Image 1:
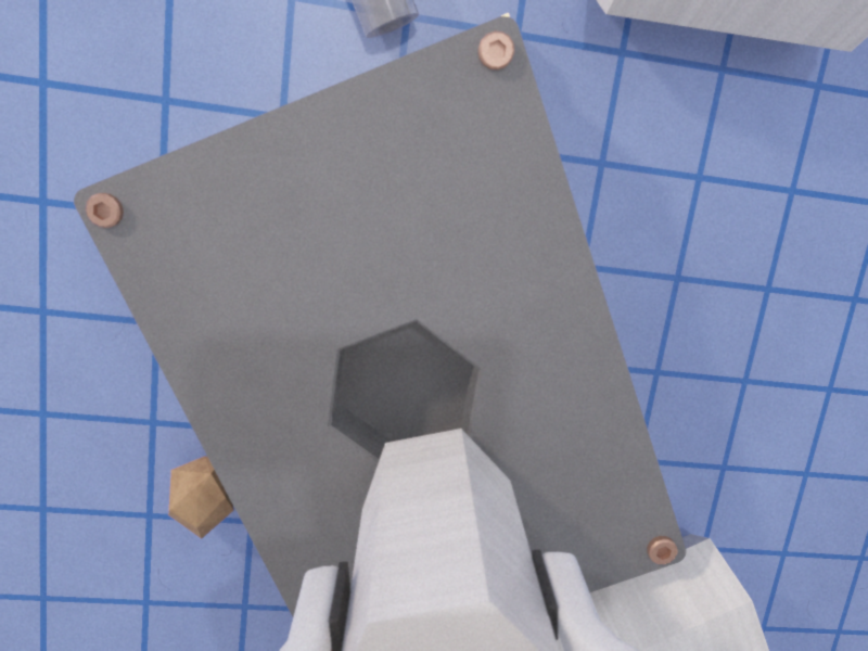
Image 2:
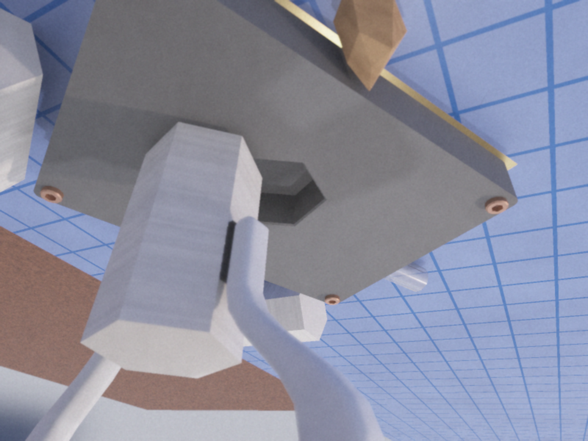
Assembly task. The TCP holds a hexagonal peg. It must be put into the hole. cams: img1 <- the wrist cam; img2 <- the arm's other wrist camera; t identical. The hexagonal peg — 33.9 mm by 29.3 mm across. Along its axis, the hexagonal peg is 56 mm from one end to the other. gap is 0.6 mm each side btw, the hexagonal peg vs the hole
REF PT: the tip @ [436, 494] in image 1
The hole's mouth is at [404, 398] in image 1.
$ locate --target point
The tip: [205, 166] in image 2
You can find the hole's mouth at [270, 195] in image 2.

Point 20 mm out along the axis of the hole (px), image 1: [402, 438]
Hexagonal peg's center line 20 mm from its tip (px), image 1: [439, 547]
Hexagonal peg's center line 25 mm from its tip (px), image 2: [189, 236]
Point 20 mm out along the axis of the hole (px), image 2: [265, 246]
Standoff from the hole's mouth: 2.2 mm
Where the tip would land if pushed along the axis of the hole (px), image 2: [206, 161]
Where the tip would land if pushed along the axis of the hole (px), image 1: [435, 489]

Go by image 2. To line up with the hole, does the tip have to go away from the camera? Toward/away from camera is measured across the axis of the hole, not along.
Yes

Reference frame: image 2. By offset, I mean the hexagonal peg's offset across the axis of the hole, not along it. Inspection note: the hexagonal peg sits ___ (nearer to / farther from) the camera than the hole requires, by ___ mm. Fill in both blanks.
Nearer to, 10.6 mm

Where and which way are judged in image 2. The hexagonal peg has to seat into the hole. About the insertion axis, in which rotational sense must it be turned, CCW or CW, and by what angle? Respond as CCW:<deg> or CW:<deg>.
CCW:9.9

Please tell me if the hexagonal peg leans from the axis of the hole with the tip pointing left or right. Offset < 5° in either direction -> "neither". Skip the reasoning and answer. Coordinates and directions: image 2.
neither

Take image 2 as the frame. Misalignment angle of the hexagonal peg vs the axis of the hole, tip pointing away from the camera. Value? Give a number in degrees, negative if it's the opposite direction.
0.0

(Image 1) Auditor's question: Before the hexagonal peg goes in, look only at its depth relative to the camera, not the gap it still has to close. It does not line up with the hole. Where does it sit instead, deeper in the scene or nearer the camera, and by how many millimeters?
Deeper in the scene, 22.4 mm

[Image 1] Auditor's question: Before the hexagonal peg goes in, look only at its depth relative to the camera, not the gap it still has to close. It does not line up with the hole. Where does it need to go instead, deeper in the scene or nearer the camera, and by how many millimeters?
Nearer the camera, 22.4 mm

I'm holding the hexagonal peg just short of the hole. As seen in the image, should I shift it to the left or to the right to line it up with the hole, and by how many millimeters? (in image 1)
To the left, 6.8 mm

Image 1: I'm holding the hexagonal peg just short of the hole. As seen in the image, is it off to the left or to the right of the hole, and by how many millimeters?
To the right, 6.8 mm
